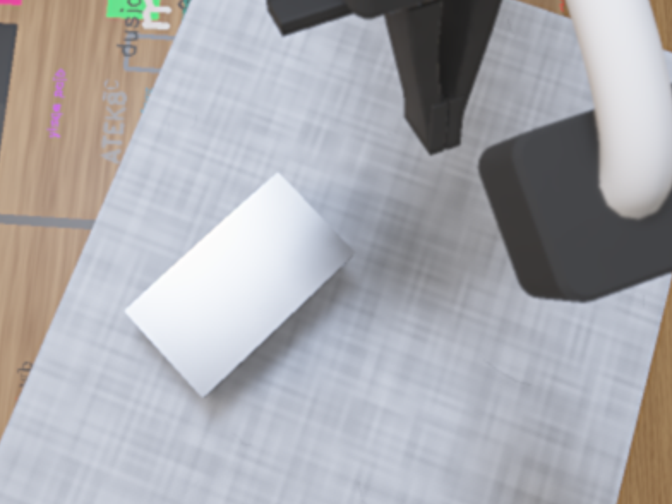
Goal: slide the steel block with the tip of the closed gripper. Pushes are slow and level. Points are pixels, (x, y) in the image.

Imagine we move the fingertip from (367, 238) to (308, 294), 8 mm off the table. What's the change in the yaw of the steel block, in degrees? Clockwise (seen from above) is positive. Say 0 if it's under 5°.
15
